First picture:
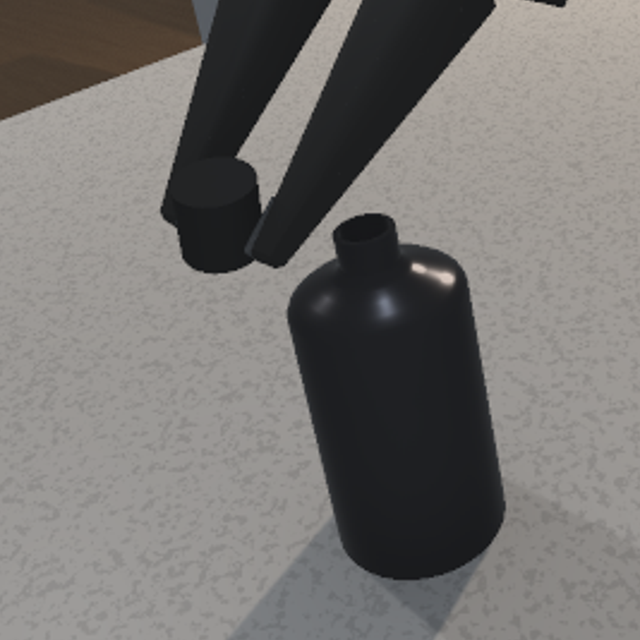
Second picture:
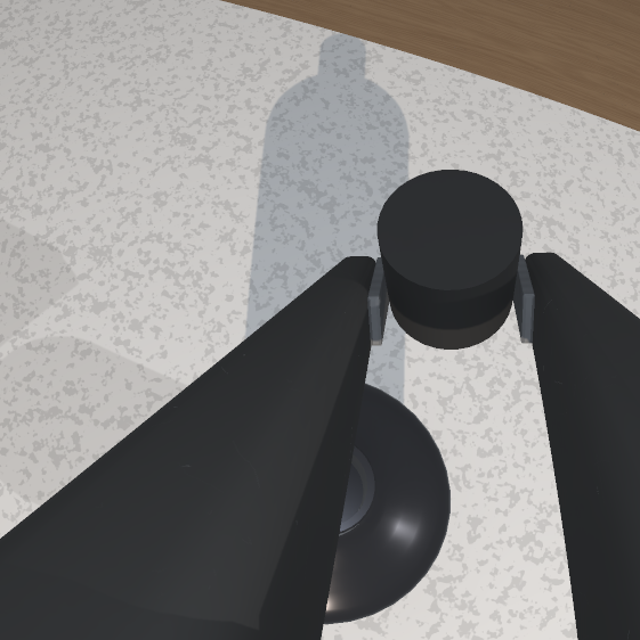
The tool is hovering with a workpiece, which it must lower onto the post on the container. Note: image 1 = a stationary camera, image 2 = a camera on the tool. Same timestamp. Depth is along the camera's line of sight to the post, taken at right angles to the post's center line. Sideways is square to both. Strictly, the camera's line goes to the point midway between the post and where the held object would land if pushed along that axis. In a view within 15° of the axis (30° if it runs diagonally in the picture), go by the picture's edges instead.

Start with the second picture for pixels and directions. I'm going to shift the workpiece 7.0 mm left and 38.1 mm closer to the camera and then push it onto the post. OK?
Not yet. Tilt the workpiece's top 13° right, pivoting on its bottom. Then make that move, and slide it straight on.
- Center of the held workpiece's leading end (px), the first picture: (223, 246)
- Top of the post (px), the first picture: (363, 228)
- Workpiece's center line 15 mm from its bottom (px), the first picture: (216, 200)
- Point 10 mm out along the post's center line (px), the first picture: (357, 196)
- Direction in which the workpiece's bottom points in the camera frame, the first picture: [0.03, 0.87, 0.49]
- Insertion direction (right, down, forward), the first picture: [0.16, 0.93, 0.33]
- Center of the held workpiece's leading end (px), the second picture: (451, 293)
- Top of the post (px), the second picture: (324, 484)
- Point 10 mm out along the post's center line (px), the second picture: (325, 476)
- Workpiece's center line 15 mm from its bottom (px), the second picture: (450, 247)
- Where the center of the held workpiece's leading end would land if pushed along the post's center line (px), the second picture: (441, 314)
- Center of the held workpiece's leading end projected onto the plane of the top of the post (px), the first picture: (232, 278)
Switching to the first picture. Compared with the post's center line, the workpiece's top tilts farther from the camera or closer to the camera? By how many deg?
12° closer
